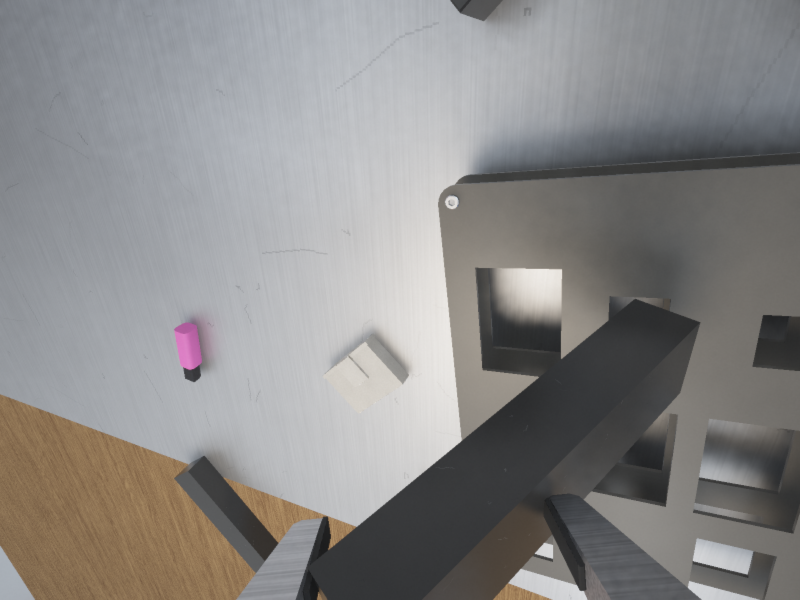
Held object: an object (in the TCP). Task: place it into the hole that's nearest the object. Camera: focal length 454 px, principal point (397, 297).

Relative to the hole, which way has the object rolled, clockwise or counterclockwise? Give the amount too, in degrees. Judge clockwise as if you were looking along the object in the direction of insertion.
Clockwise, 6.1°

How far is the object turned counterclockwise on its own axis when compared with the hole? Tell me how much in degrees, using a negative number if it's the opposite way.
-6.1

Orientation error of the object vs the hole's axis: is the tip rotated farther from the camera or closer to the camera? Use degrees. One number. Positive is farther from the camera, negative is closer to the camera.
-1.8

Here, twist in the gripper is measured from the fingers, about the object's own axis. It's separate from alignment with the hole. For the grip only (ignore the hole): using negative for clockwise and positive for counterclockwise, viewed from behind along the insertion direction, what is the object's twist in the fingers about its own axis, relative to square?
2.0°

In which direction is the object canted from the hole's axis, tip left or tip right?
Right

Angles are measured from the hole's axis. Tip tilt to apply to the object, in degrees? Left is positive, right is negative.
+29.4°

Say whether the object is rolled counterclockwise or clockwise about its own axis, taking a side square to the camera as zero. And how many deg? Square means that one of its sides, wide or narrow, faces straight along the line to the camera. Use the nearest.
Counterclockwise, 23.1°

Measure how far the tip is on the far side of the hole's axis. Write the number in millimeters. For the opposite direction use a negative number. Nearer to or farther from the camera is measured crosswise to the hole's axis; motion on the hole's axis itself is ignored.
-5.7

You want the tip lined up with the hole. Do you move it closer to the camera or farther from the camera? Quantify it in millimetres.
Farther, 5.7 mm

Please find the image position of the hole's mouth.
(636, 332)

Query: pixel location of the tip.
(657, 346)

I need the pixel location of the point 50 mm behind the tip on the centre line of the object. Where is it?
(549, 449)

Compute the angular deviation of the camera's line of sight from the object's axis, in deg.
41.5°

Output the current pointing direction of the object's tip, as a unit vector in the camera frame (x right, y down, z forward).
[0.77, -0.43, 0.47]

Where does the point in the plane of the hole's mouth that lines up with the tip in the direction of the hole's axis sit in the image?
(653, 316)

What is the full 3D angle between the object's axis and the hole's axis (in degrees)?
29.4°
